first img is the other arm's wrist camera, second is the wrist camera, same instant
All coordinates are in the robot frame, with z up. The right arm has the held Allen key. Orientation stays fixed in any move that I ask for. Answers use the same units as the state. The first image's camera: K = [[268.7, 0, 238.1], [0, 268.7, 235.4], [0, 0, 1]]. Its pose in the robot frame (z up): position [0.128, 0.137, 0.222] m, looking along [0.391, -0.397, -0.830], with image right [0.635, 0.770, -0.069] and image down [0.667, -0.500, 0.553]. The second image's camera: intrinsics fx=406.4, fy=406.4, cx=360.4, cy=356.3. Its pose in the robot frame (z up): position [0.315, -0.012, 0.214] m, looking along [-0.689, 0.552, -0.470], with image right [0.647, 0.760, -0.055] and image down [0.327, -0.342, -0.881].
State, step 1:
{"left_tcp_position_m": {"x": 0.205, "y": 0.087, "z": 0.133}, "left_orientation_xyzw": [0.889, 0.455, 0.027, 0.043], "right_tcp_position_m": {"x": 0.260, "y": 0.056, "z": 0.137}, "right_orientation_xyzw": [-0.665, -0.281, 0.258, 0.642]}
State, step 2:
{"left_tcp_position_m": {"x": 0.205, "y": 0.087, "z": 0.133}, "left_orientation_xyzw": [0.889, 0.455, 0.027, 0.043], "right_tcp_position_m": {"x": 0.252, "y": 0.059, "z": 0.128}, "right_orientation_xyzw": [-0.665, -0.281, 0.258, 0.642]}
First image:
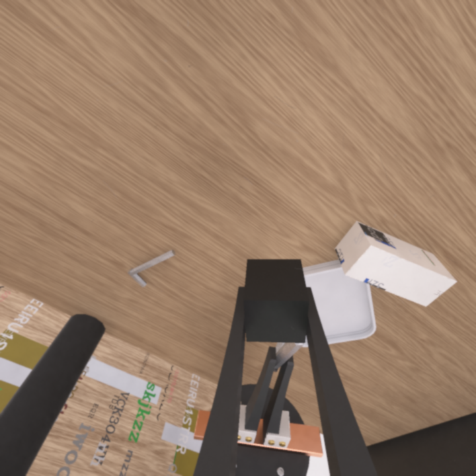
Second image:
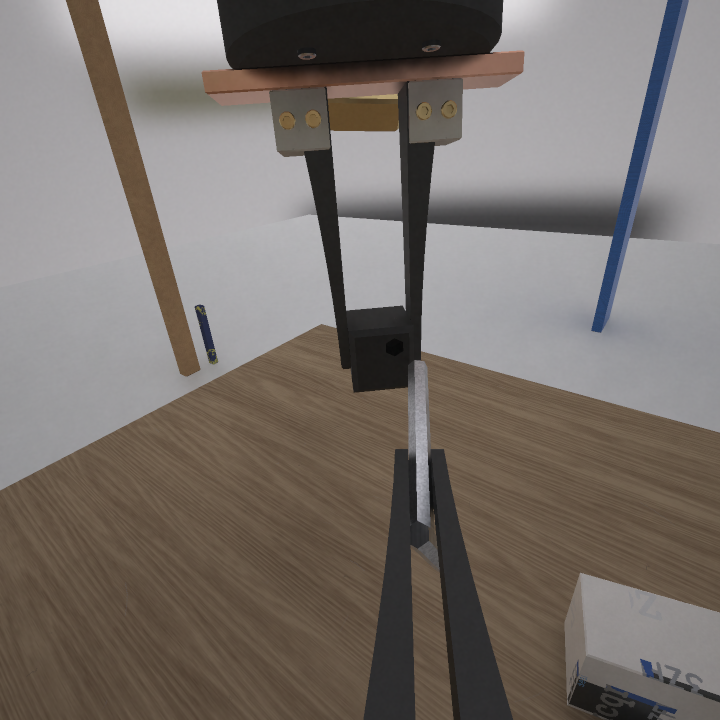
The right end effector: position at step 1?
{"x": 0.260, "y": 0.056, "z": 0.137}
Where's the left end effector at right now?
{"x": 0.205, "y": 0.087, "z": 0.133}
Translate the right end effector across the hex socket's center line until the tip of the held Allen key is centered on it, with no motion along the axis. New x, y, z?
{"x": 0.248, "y": 0.053, "z": 0.132}
